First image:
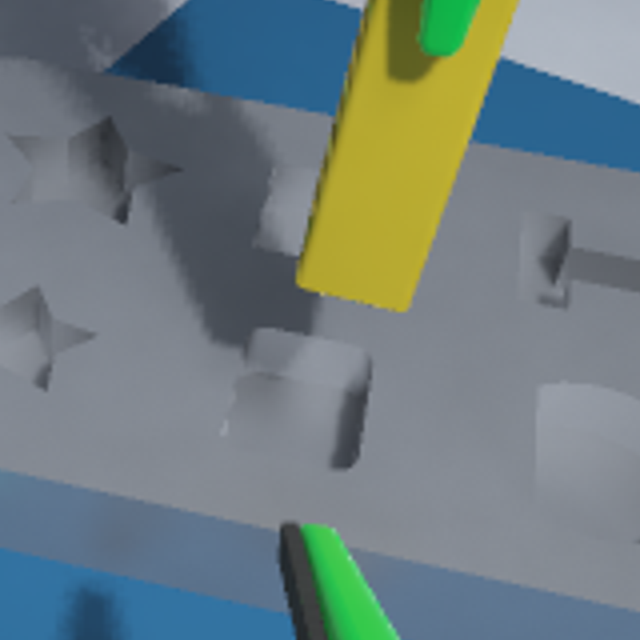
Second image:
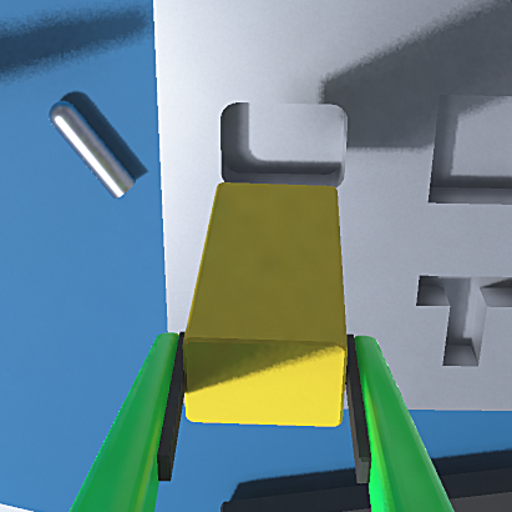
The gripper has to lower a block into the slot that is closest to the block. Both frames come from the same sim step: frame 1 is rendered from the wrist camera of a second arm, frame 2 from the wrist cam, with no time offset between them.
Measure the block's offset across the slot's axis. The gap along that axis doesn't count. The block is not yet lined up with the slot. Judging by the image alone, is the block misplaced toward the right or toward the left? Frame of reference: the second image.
Toward the left
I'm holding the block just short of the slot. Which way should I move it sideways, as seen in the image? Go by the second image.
Right.
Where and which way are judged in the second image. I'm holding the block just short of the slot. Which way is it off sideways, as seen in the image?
Left.
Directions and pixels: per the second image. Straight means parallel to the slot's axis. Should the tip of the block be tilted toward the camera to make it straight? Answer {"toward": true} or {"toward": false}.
{"toward": false}
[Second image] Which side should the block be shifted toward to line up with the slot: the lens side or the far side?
the lens side
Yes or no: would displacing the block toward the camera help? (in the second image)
Yes
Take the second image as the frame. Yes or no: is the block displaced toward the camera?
No
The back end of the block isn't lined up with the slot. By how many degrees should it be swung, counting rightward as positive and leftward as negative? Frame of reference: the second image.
+2°
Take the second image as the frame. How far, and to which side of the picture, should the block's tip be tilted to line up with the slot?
2° to the left
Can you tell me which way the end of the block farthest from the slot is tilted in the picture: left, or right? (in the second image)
Left
